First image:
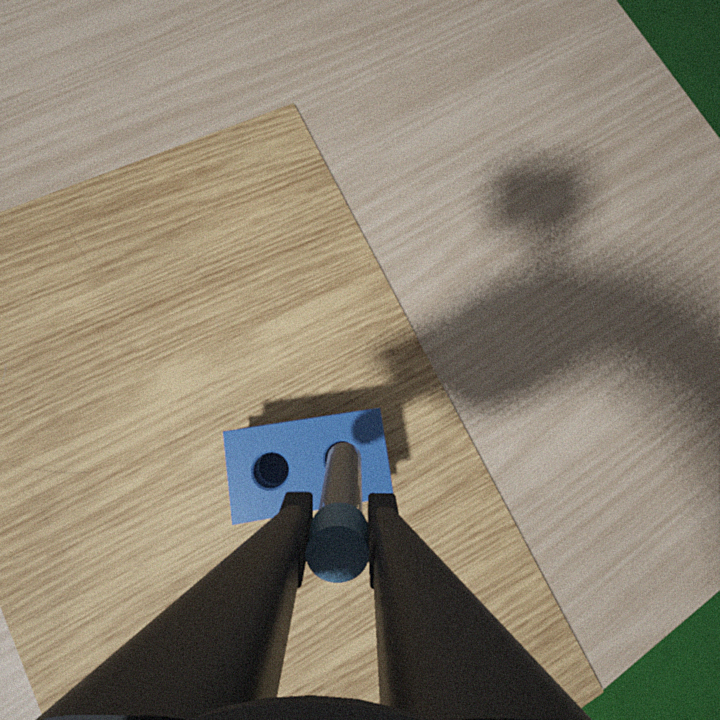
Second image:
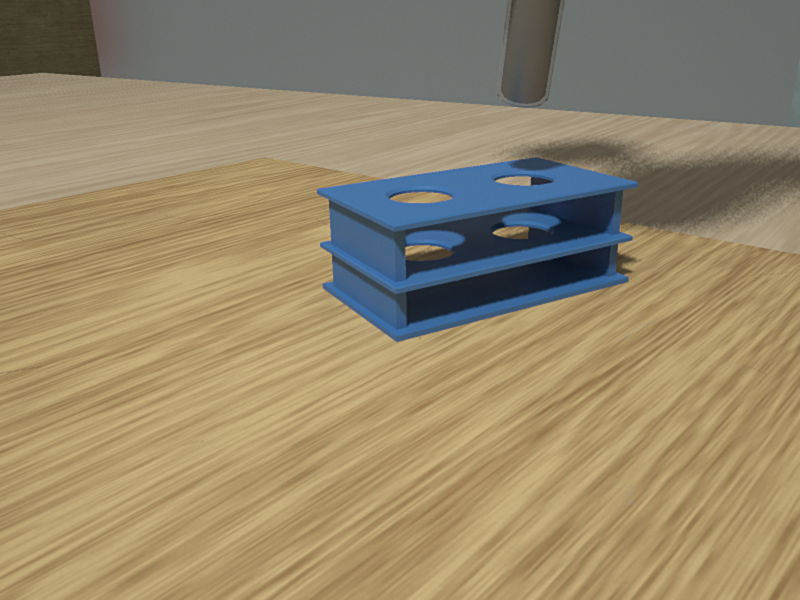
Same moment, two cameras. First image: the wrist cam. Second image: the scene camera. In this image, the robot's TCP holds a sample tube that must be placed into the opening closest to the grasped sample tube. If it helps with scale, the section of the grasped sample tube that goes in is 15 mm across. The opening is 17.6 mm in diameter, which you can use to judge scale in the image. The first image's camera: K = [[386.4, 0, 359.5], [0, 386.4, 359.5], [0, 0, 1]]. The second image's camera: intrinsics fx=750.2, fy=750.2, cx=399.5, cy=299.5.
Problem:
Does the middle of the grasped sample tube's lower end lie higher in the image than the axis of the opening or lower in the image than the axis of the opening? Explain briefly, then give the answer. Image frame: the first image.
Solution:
Tip at x=344, y=457, opening at x=342, y=458
Gap along the axis ≈ 22.8 mm
Pushed straight in, it lands at x=342, y=452
Its miss has a component of 6.1 px toward the top of the picture
Scale that way ≈ 2.03 px/mm
Offset = 6.1 / 2.03 = 3.0 mm
Answer: higher
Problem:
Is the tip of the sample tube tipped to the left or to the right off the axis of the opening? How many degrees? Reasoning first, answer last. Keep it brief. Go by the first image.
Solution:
Tip at x=344, y=457
50 mm back along its center line: x=339, y=522
If it were straight, that would be at x=352, y=472
The difference has a component of 11.9 px to the left
At about 3.11 px/mm, that's 11.9 / 3.11 = 3.8 mm
Its rear end leans asin(3.8 / 50) = 4° that way, so its tip points to the right
Answer: right, 4°
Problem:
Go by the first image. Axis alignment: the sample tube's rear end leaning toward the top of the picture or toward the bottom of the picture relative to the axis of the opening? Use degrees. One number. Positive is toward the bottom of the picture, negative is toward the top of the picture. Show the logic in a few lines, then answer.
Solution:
Tip at x=344, y=457
50 mm back along its center line: x=339, y=522
If it were straight, that would be at x=352, y=472
The difference has a component of 51.4 px toward the bottom of the picture
At about 3.24 px/mm, that's 51.4 / 3.24 = 15.9 mm
Its rear end leans asin(15.9 / 50) = 19° that way, so its tip points toward the top of the picture
Answer: 19
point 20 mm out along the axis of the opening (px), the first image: x=344, y=463
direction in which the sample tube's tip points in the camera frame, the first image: [-0.01, -0.17, 0.98]
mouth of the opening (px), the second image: x=524, y=177
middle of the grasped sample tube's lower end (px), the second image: x=522, y=97
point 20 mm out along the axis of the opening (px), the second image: x=527, y=108
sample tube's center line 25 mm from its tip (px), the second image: x=534, y=9
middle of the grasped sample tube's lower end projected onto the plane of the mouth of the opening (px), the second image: x=519, y=175
